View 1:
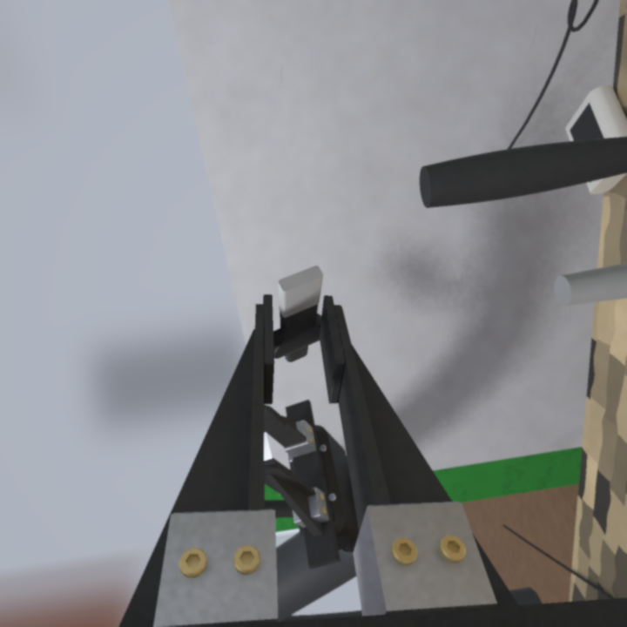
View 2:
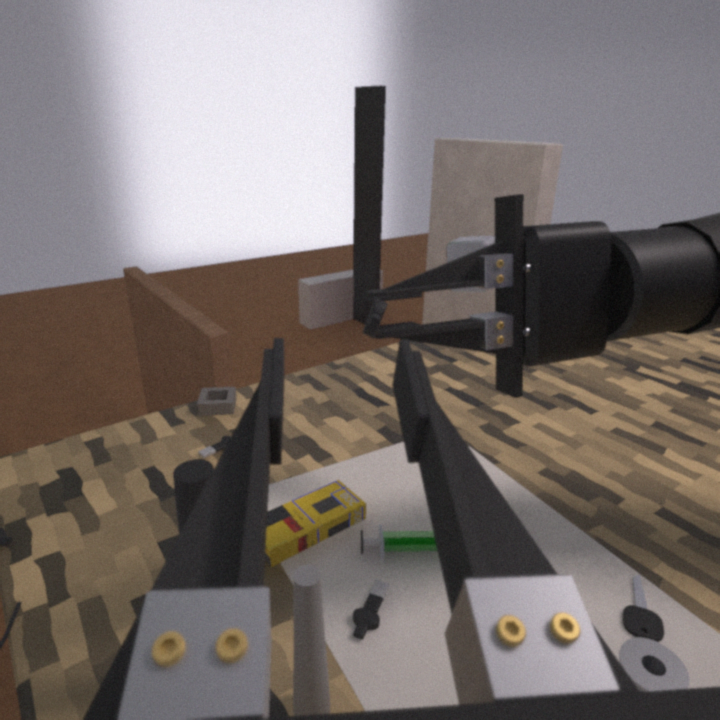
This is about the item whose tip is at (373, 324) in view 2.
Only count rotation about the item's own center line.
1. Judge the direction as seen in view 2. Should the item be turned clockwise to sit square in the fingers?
No
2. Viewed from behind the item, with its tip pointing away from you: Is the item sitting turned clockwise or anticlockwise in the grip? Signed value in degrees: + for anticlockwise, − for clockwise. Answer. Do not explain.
24
